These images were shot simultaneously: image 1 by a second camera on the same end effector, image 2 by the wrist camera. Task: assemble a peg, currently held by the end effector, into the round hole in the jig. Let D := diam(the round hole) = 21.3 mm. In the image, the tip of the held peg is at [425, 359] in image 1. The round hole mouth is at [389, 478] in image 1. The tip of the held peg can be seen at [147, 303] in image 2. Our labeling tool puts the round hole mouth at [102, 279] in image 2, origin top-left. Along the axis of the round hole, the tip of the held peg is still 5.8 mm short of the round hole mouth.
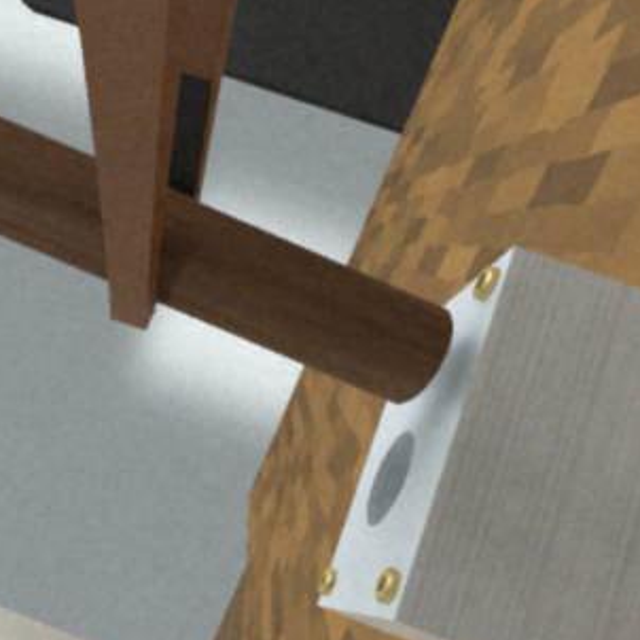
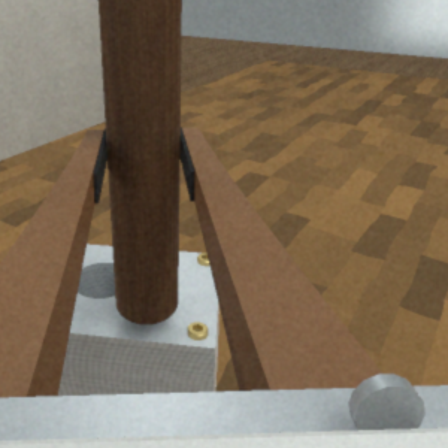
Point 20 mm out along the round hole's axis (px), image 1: [297, 444]
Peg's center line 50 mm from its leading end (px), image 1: [179, 254]
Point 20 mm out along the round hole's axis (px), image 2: [99, 229]
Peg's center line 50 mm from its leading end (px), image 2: [143, 161]
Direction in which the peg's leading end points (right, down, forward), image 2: [0.02, 0.90, 0.43]
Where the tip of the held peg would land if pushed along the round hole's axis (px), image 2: [147, 319]
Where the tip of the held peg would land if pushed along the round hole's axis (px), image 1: [455, 370]

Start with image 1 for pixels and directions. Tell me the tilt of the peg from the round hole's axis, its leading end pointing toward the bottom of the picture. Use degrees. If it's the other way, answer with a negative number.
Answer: +3

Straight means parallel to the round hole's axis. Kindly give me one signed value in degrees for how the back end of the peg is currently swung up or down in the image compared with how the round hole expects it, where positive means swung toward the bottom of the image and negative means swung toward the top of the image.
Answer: -3°

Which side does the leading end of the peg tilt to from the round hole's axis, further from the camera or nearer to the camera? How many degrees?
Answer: Further, 6 degrees

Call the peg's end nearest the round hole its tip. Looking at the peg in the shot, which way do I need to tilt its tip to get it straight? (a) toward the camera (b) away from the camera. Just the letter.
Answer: a

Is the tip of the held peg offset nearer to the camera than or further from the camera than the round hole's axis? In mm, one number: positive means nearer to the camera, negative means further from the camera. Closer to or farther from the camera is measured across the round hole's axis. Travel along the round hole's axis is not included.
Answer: +11.3

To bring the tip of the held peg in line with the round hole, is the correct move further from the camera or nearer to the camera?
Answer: Further

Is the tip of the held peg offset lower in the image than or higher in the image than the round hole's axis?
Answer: Higher

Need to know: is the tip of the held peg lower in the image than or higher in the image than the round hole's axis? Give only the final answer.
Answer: Higher

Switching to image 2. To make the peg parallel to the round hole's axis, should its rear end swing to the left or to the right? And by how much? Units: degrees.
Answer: 0 degrees
